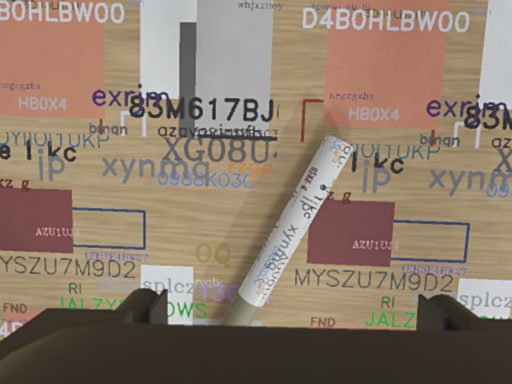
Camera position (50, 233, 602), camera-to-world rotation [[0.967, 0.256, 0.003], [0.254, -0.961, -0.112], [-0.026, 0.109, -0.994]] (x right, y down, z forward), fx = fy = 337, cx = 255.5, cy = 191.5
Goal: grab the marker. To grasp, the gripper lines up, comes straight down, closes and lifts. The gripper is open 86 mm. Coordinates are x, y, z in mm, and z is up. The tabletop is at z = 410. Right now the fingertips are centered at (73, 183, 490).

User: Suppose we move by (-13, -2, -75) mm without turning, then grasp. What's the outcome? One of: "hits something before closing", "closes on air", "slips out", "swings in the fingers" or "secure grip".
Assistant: secure grip

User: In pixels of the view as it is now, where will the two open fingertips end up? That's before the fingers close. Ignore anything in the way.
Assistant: (182, 248) and (333, 251)

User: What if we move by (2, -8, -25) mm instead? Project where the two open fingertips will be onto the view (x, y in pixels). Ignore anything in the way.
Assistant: (184, 302) and (388, 307)

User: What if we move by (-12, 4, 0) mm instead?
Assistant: (138, 290) and (387, 295)
